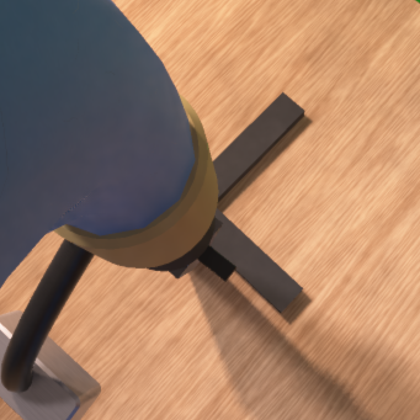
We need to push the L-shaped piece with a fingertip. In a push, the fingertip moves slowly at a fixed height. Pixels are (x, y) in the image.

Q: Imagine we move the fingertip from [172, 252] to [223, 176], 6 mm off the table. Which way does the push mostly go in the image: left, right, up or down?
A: up

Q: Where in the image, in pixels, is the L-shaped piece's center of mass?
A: [241, 199]

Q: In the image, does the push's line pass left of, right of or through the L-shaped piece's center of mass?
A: Left of it

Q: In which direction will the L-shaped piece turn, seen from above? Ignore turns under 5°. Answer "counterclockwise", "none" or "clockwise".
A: clockwise
